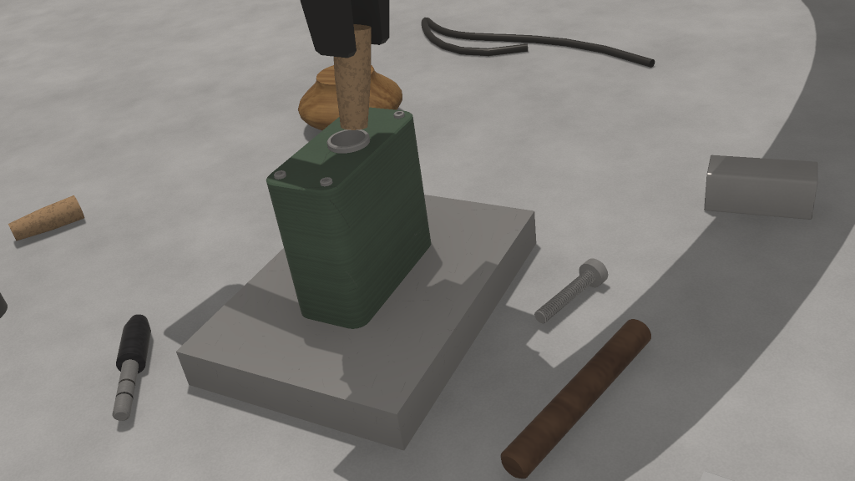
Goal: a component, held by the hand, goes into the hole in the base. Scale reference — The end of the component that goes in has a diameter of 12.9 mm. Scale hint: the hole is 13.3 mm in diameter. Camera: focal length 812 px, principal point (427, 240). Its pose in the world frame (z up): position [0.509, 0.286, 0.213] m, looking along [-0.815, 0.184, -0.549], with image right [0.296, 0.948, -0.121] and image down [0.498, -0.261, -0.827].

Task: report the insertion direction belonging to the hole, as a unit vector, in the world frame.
[0.00, 0.00, -1.00]
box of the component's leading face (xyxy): [340, 122, 367, 130]
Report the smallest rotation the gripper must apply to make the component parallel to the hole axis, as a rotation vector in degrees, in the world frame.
[10, 7, 0]
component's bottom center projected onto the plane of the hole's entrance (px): (356, 140)
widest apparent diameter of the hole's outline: 35 px
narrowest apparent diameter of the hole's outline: 15 px
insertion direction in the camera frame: [0.12, 0.83, 0.55]
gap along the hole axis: 5.8 mm
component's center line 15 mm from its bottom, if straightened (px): (346, 88)
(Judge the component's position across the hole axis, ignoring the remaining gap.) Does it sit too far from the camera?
No.
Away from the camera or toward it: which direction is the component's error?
Toward the camera.
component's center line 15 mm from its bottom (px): (353, 85)
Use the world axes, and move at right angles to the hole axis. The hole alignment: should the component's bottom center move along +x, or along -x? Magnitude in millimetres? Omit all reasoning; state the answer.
3.8 mm -x
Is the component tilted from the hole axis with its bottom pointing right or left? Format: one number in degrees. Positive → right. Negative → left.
-8.9
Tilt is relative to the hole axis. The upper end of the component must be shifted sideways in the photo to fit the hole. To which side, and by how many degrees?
Left, 8.9°
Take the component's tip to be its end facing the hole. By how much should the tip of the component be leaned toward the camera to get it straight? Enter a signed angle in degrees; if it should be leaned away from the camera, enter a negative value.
-8.6°
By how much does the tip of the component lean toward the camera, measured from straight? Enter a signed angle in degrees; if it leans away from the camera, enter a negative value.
8.6°
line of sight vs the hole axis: 64.7 degrees
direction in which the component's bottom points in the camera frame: [-0.01, 0.92, 0.40]
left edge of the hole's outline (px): (330, 141)
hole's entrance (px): (347, 138)
